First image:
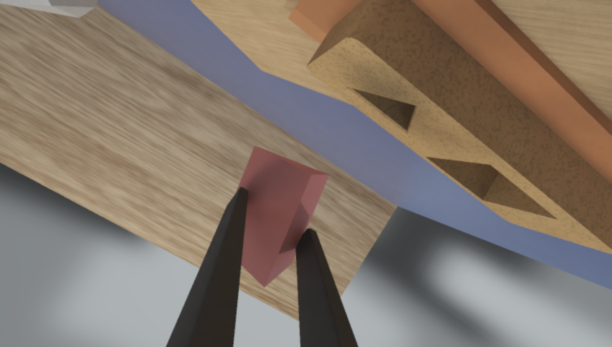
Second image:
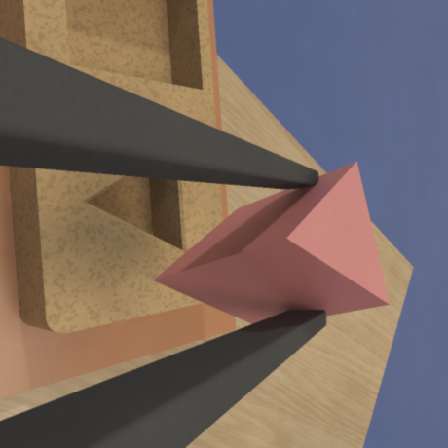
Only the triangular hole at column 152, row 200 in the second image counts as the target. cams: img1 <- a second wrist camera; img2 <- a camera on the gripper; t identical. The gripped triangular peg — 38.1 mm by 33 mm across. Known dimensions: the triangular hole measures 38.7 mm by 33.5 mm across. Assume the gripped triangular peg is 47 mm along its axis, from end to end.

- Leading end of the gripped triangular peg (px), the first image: (298, 164)
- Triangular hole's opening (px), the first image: (388, 109)
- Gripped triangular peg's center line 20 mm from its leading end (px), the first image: (281, 206)
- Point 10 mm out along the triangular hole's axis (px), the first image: (377, 127)
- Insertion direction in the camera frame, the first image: [0.54, -0.84, 0.04]
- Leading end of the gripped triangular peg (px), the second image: (221, 270)
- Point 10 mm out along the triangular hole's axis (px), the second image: (167, 198)
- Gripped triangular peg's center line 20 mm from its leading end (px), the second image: (269, 256)
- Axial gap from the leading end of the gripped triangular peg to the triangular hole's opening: 45.2 mm
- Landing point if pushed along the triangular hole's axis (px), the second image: (142, 268)
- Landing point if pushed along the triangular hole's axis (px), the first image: (354, 77)

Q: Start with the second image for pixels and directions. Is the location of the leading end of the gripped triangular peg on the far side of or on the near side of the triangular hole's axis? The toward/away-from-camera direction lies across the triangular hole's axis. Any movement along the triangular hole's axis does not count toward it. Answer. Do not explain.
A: Near side

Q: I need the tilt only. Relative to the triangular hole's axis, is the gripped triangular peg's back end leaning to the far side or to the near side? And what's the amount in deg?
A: 4° to the far side

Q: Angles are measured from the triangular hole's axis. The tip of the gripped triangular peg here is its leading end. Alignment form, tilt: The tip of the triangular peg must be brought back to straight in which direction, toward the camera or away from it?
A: The tip must be brought back 4° away from the camera.

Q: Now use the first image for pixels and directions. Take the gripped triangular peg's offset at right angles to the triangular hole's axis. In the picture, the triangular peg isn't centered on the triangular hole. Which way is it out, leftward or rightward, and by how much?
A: Leftward, 20.9 mm
